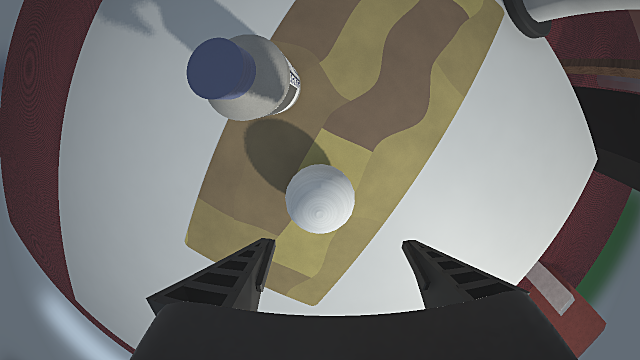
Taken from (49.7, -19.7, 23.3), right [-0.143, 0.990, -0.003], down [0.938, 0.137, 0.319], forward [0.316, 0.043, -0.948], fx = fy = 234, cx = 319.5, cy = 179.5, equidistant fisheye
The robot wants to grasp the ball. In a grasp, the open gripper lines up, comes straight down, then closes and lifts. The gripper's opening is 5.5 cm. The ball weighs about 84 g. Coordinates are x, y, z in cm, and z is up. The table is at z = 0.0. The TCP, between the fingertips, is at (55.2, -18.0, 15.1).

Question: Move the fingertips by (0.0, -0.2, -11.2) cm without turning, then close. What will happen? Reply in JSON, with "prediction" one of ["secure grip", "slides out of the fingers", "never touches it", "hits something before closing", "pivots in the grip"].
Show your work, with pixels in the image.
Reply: Open fingertips: (296, 169) and (359, 170)
Their height above the table: 3.8 cm
Way in: clear.
The fingers overlap it by 0.9 cm from their tips.
They meet a corner or a slope.
That's too steep for friction to hold.
Answer: {"prediction": "slides out of the fingers"}

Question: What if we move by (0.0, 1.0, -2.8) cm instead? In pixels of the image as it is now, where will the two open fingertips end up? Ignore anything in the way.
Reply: (303, 215) and (403, 217)

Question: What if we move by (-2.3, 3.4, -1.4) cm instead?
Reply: (359, 192) and (462, 193)

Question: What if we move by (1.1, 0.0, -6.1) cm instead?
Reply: (290, 205) and (370, 207)

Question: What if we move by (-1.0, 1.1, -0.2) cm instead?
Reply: (303, 223) and (428, 223)

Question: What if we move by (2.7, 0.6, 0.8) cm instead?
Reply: (283, 299) and (399, 298)

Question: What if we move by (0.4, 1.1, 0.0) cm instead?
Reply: (300, 253) and (420, 251)

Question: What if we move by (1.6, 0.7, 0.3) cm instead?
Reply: (288, 276) and (407, 275)

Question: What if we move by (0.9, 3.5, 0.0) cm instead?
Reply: (352, 267) and (456, 260)
